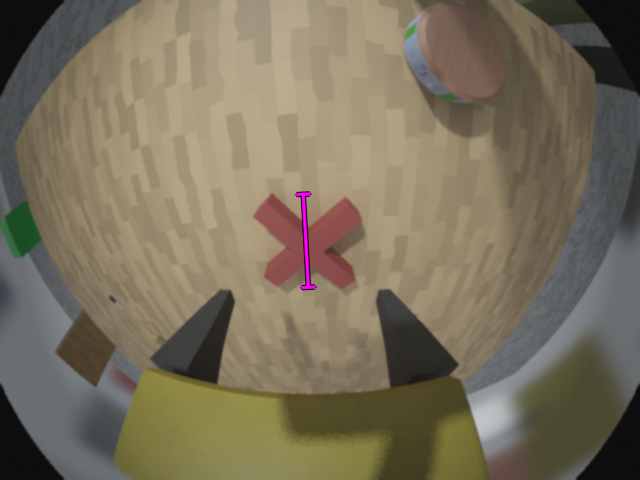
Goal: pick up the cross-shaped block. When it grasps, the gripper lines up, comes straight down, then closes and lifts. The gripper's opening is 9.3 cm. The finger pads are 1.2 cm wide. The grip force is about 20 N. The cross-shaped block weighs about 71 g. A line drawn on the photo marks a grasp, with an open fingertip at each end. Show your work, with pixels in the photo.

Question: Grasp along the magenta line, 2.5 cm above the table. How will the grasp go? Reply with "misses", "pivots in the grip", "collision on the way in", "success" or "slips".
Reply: Open fingertips: (303, 194) and (308, 287)
Way in: clear.
Between the pads: nothing. They close 0.2 cm short of it.
Answer: misses
